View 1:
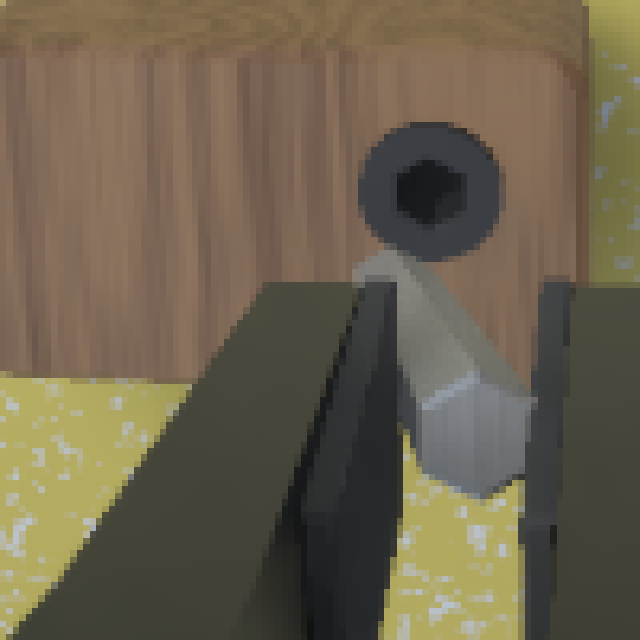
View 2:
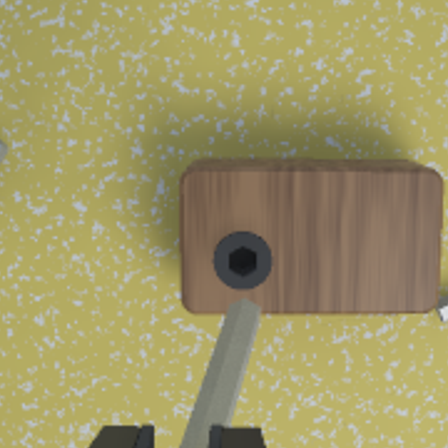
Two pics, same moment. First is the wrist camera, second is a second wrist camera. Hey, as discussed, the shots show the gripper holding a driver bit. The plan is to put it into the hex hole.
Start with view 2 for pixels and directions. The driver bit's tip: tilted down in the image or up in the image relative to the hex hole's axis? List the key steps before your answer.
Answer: Tip at (245, 311)
30 mm back along its center line: (220, 389)
If it were straight, that would be at (246, 351)
The difference has a component of 41.0 px down in the image
At about 4.8 px/mm, that's 41.0 / 4.8 = 8.5 mm
Its tail end leans asin(8.5 / 30) = 16° that way, so its tip points up in the image
=> up
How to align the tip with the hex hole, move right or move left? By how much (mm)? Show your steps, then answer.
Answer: Tip at (245, 311), hex hole at (242, 261)
Gap along the axis ≈ 36.1 mm
Pushed straight in, it lands at (244, 277)
Its miss has a component of 1.6 px right
Scale that way ≈ 3.7 px/mm
Offset = 1.6 / 3.7 = 0.4 mm
=> 0.4 mm left
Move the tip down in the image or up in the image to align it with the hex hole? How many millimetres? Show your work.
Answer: Tip at (245, 311), hex hole at (242, 261)
Gap along the axis ≈ 36.1 mm
Pushed straight in, it lands at (244, 277)
Its miss has a component of 16.2 px down in the image
Scale that way ≈ 3.62 px/mm
Offset = 16.2 / 3.62 = 4.5 mm
=> 4.5 mm up
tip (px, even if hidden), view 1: (392, 286)
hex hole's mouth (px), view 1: (430, 194)
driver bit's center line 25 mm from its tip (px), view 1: (412, 321)
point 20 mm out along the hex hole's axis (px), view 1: (413, 264)
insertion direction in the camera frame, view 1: [0.00, -0.20, 0.98]
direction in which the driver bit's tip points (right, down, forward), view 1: [-0.17, 0.09, 0.98]
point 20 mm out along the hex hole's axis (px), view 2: (243, 277)
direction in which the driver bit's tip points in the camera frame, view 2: [0.17, -0.46, 0.87]
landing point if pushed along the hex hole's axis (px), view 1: (424, 156)
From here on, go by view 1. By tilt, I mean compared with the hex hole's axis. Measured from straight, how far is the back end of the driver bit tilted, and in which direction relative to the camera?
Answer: 19°, toward the camera
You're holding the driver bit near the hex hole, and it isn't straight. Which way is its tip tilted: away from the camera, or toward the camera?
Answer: away
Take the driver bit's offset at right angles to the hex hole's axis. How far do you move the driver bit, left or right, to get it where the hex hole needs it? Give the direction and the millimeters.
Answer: 1.5 mm right
